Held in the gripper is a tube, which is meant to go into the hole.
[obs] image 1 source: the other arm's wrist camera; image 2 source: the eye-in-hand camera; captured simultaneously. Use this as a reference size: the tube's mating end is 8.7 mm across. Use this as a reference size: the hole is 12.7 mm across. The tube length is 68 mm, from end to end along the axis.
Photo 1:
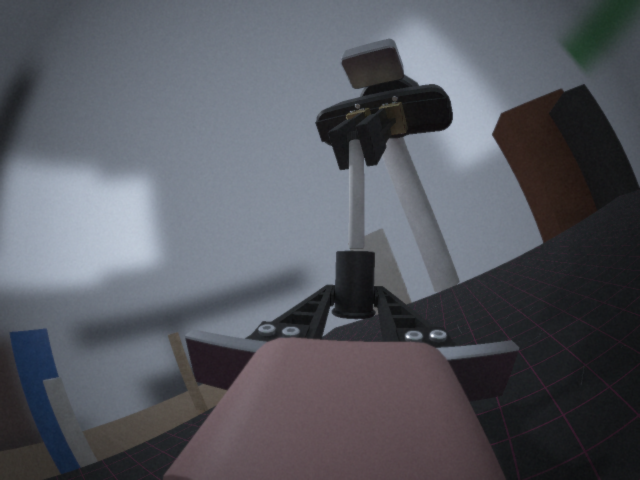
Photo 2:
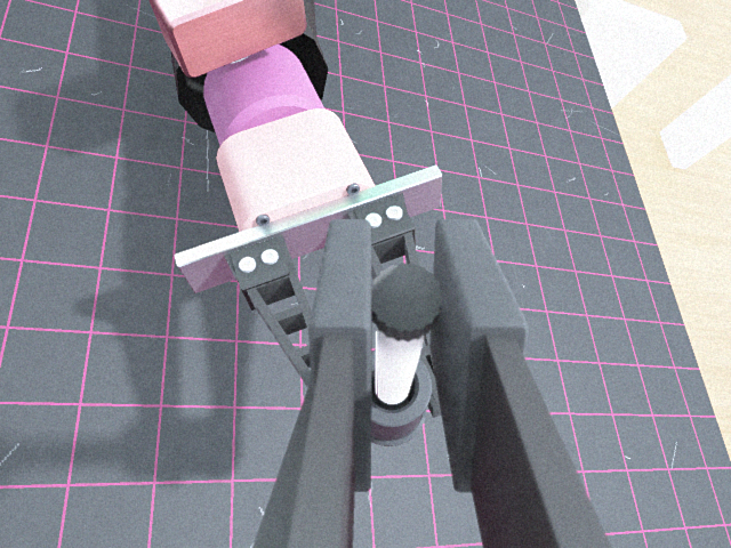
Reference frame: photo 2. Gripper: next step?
It's lined up and straight, so guide it straight in.
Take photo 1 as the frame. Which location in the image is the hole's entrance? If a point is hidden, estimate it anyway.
(355, 251)
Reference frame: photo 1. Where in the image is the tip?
(356, 248)
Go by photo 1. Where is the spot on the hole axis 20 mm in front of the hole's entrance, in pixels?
(356, 215)
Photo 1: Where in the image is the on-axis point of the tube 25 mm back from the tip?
(356, 203)
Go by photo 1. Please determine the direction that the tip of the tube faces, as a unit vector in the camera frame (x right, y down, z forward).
[-0.03, 1.00, -0.09]
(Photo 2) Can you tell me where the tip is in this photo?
(391, 387)
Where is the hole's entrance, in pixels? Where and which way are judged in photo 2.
(391, 385)
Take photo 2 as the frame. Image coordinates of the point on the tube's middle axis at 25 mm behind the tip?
(395, 364)
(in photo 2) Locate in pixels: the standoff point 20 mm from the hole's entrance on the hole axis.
(394, 367)
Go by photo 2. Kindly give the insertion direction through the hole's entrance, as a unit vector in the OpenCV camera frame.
[0.01, 0.38, 0.92]
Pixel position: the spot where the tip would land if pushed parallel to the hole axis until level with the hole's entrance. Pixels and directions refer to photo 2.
(391, 389)
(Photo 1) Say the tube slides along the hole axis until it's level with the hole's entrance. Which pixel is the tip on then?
(356, 251)
